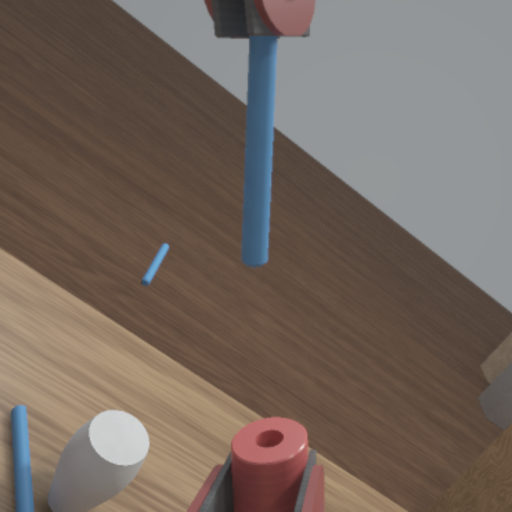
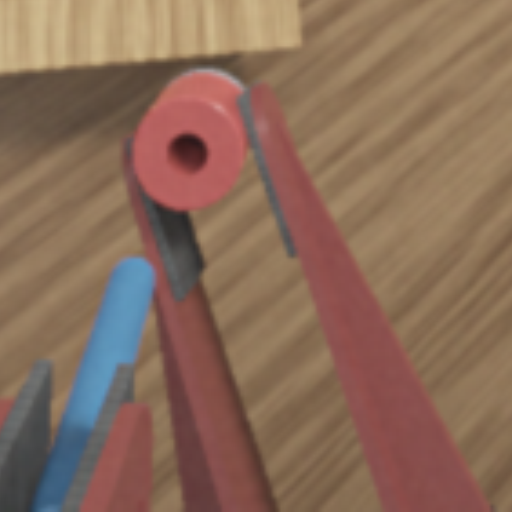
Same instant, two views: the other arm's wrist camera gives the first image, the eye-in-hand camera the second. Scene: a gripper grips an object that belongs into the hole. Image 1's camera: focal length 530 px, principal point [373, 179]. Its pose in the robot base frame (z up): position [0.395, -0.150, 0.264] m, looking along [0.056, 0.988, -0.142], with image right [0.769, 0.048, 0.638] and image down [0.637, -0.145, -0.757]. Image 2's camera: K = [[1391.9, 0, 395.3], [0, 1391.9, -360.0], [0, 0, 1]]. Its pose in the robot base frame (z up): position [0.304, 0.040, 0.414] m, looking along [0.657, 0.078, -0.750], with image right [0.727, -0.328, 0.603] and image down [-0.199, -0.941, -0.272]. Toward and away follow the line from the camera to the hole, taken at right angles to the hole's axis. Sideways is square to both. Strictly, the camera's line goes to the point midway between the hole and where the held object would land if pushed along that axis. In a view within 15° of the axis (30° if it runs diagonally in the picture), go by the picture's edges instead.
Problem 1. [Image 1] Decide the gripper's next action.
Tilt the object's tail end 4° left and 2° away from the camera, pivoting on its tip. Shift the object 2 mm right and 3 mm away from the camera. Then slide it straight in.
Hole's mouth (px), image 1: [269, 438]
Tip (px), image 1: [254, 264]
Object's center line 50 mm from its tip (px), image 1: [262, 66]
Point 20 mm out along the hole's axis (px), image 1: [267, 370]
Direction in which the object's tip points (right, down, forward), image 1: [-0.08, 0.98, 0.16]
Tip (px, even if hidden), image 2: [133, 277]
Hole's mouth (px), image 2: [187, 154]
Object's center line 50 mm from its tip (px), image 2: [85, 436]
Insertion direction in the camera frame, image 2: [0.00, 0.08, 1.00]
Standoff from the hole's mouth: 51 mm
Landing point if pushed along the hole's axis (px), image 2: [186, 174]
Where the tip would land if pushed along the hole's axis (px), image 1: [261, 446]

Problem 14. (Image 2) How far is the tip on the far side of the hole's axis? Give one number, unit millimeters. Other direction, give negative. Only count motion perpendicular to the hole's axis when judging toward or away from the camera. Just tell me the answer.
3
